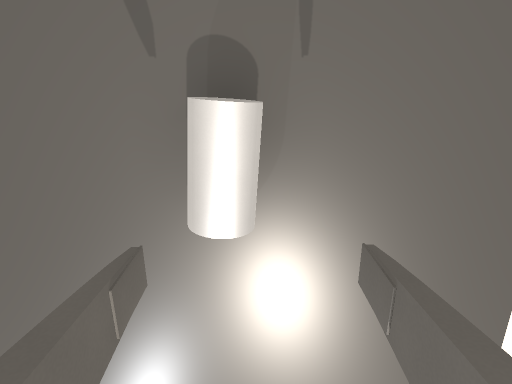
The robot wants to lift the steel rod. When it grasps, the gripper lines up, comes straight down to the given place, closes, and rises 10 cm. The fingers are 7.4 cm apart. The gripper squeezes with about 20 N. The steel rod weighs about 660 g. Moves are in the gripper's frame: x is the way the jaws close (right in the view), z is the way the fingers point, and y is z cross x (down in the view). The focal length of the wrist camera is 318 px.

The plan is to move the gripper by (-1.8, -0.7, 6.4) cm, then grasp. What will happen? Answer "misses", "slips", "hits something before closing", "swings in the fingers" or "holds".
slips

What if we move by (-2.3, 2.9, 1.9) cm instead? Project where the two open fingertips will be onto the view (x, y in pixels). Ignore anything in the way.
(113, 301) and (285, 299)

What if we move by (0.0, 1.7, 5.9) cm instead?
(183, 234) and (321, 233)

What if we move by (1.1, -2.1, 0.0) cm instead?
(172, 209) and (400, 206)
